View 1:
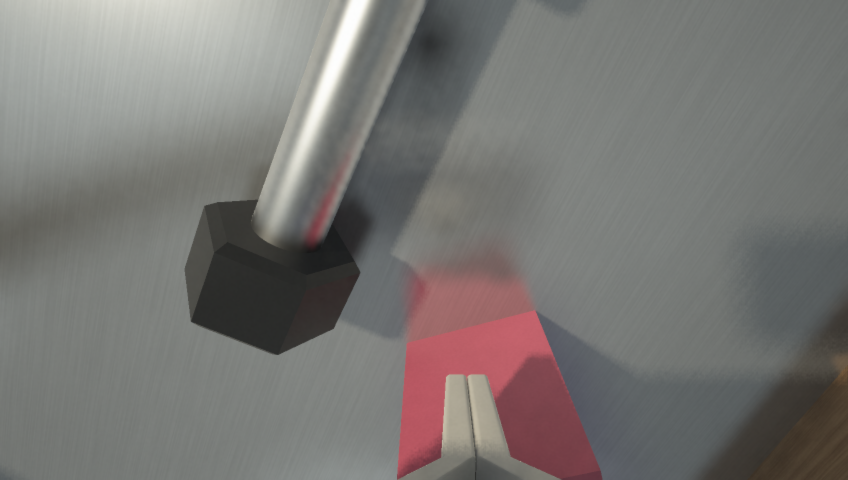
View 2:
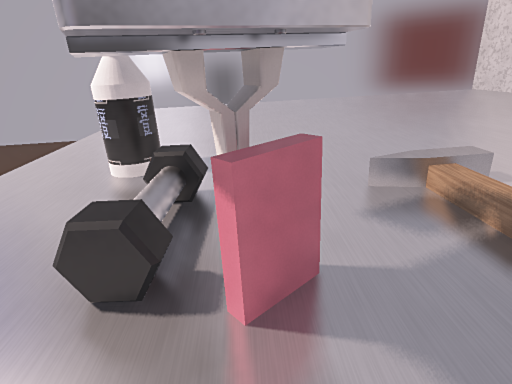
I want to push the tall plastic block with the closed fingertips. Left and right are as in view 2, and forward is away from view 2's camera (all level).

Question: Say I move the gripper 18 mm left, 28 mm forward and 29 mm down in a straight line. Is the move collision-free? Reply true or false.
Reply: true
